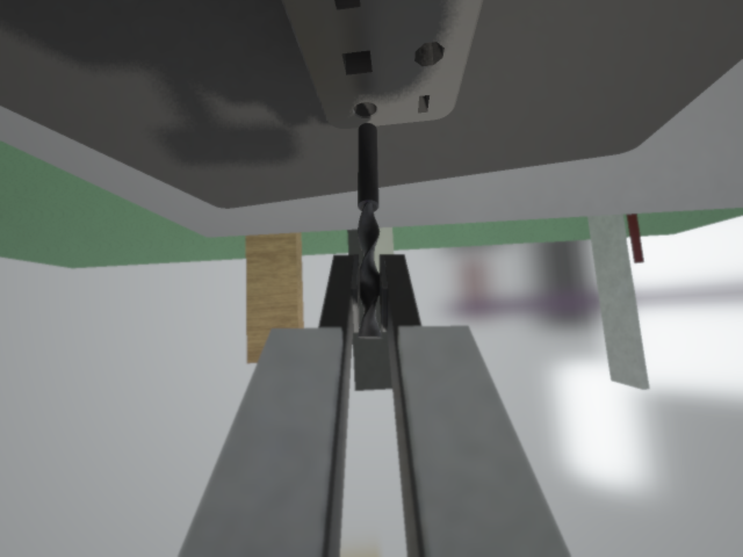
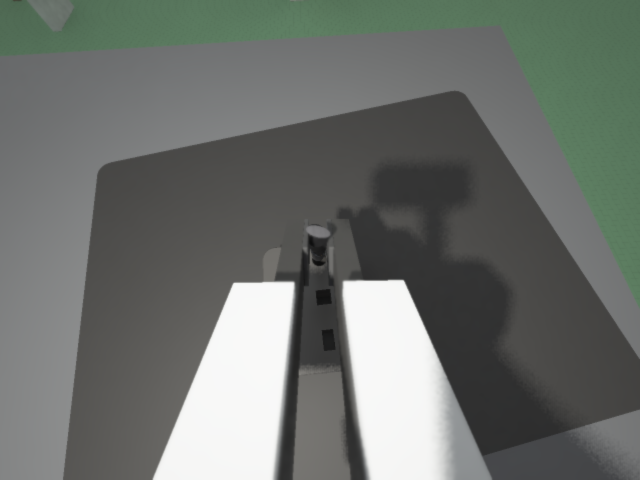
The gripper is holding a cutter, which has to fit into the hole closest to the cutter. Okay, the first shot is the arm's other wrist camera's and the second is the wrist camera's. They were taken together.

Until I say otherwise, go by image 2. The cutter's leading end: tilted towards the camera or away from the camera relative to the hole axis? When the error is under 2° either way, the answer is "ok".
away
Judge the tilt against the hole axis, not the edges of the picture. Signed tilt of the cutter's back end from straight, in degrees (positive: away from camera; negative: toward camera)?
-16°
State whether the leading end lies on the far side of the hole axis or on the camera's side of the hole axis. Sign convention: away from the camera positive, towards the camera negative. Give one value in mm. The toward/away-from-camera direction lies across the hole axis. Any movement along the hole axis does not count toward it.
-0.3
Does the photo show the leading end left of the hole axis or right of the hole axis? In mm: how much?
left, 0.5 mm
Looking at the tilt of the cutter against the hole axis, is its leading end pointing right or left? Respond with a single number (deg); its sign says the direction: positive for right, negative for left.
-1
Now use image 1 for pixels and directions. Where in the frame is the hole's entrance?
(365, 110)
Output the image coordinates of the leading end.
(367, 129)
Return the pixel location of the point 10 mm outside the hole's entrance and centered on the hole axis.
(366, 127)
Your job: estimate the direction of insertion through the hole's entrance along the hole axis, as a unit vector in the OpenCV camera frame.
[-0.05, -0.99, 0.12]
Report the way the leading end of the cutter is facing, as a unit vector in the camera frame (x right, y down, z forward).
[-0.01, -0.92, 0.38]
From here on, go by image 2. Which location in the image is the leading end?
(318, 254)
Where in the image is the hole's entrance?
(319, 258)
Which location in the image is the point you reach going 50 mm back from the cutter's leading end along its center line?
(318, 248)
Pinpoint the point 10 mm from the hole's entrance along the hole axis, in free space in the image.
(318, 254)
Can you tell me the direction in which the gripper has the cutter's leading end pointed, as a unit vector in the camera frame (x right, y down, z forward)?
[-0.01, 0.14, 0.99]
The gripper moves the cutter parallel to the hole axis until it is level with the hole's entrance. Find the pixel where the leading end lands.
(318, 259)
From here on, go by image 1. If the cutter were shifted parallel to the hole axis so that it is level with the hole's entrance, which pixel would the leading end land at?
(366, 110)
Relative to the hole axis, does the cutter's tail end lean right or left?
left
